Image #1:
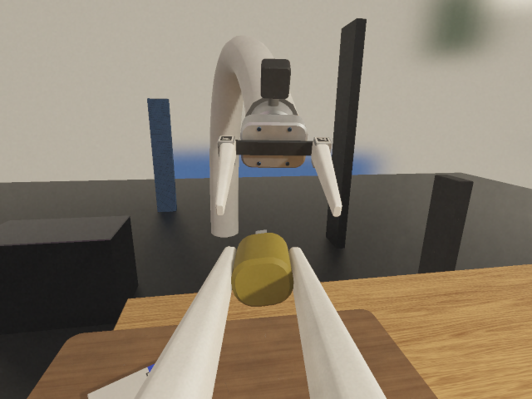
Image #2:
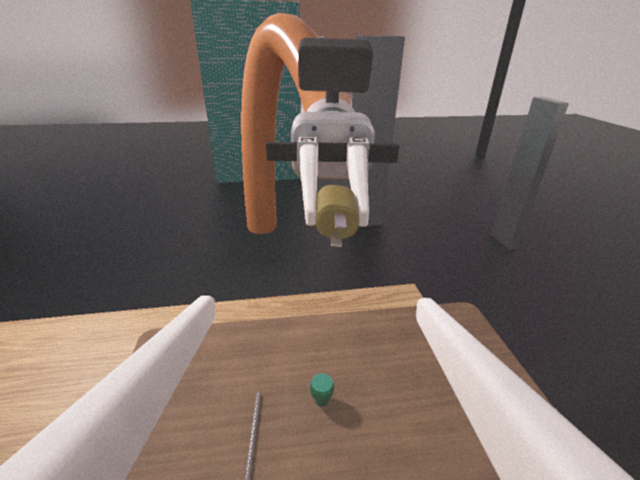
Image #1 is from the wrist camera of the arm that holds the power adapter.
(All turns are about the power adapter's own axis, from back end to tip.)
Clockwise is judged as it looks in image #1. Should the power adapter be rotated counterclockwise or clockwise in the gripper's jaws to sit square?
Clockwise
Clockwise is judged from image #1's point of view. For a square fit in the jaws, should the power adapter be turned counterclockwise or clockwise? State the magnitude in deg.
8.6° clockwise
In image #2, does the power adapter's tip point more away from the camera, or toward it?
Toward
